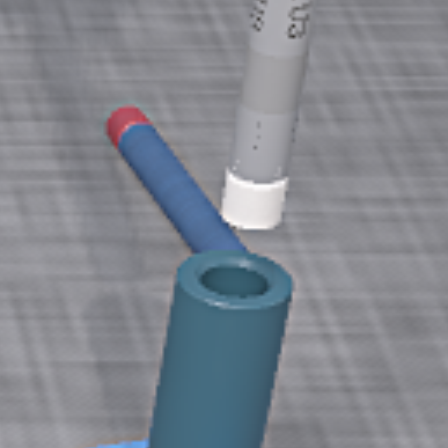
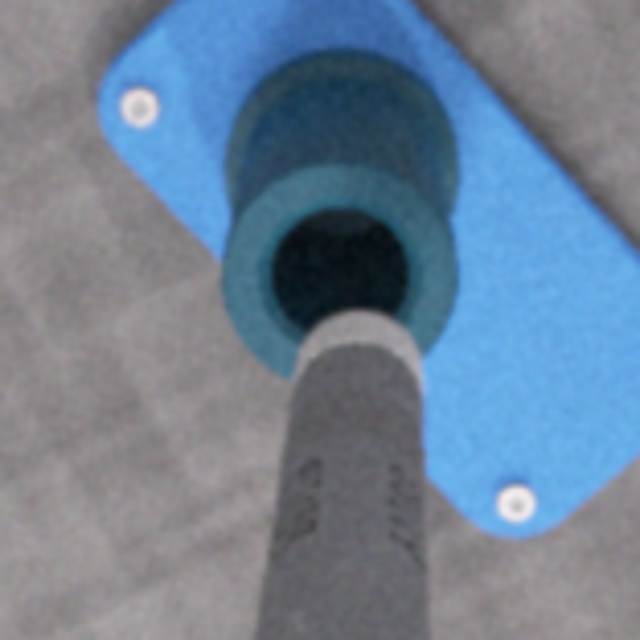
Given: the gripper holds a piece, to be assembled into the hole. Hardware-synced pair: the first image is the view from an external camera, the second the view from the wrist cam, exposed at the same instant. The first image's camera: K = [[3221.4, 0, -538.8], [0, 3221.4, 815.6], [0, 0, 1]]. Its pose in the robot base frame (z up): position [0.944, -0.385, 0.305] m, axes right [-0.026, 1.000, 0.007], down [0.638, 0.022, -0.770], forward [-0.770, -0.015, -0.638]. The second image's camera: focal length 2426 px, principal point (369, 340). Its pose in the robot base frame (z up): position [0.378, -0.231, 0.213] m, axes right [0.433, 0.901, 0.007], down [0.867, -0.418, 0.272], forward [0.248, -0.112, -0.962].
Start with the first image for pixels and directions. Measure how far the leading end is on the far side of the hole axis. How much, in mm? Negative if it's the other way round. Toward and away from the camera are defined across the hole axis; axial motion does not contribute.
-4.5
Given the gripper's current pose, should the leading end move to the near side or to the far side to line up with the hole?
far side
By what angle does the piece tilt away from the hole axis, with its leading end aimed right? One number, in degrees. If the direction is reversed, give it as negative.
+1
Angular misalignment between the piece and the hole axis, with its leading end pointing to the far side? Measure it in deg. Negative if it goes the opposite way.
0
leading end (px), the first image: (250, 220)
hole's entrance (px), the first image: (235, 277)
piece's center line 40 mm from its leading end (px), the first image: (284, 10)
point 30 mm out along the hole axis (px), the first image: (262, 128)
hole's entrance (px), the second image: (340, 277)
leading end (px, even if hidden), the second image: (359, 370)
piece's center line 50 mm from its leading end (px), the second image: (345, 593)
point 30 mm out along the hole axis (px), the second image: (338, 375)
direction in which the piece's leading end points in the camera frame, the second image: [0.01, -0.27, 0.96]
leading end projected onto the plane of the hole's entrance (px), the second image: (359, 324)
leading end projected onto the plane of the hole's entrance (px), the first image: (237, 290)
